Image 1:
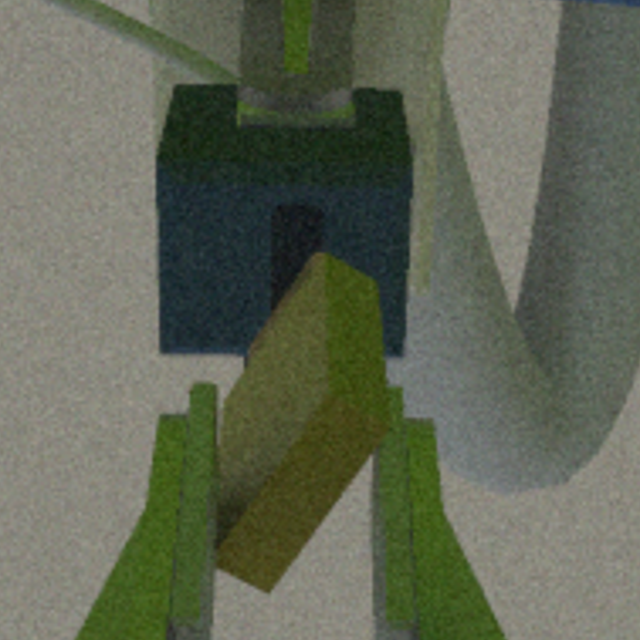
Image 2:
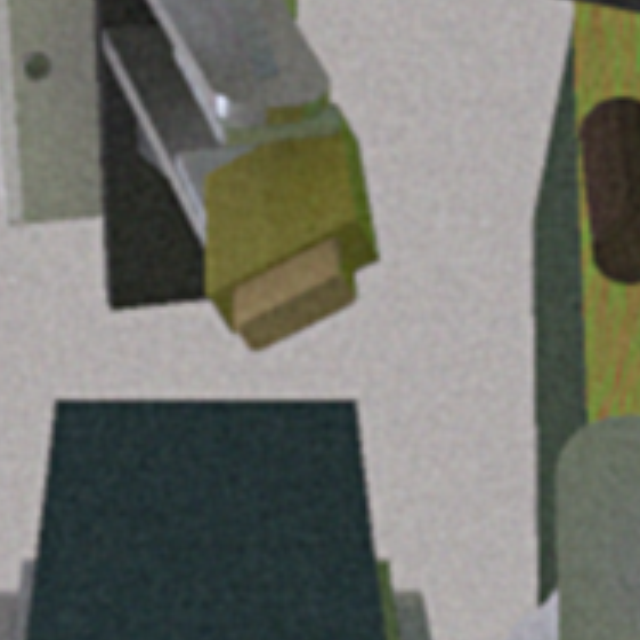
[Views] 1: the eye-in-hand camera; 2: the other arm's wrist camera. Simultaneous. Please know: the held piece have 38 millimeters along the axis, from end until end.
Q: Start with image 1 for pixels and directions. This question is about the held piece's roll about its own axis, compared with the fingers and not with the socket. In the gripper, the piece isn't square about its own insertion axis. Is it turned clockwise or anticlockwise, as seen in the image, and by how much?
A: clockwise, 31°
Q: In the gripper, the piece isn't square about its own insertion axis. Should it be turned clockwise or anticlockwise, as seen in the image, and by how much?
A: anticlockwise, 31°
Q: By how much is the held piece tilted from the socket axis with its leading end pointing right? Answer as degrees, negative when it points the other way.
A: 0
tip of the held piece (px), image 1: (299, 309)
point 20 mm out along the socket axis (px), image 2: (212, 394)
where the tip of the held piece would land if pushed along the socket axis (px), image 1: (301, 194)
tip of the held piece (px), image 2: (296, 314)
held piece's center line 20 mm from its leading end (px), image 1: (298, 397)
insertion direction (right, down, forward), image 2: [0.01, 0.62, -0.78]
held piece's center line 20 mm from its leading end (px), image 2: (287, 226)
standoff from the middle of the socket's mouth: 35.3 mm
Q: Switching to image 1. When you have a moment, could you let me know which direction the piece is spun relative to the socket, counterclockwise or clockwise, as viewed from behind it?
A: Clockwise
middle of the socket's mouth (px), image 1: (296, 264)
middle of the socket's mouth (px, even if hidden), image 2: (213, 511)
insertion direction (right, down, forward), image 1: [-0.03, -0.45, 0.89]
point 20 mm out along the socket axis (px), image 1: (295, 330)
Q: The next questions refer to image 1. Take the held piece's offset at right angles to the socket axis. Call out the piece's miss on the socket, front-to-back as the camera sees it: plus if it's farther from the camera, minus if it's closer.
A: -9.4 mm
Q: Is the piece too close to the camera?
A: Yes.
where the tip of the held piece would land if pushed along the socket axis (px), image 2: (311, 508)
